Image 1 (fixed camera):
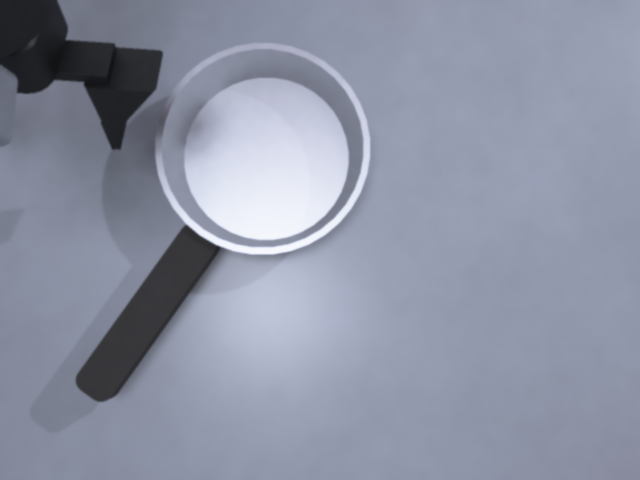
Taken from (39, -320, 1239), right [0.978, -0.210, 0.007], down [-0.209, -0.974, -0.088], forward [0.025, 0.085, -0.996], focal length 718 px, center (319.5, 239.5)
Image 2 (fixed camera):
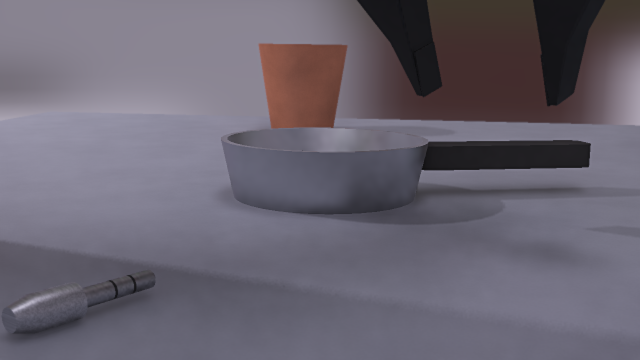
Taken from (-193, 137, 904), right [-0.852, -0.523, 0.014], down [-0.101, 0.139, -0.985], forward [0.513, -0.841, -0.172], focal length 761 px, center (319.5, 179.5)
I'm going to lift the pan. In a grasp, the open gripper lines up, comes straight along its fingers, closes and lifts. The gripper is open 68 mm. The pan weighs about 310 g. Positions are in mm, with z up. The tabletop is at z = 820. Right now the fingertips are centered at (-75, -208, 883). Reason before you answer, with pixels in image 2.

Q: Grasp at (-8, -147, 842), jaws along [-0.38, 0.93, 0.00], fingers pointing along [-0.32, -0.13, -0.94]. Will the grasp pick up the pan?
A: Open fingertips: (283, 200) and (311, 173)
Their height above the table: 22 mm
Way in: a finger hits the pan at (289, 151).
Answer: No.
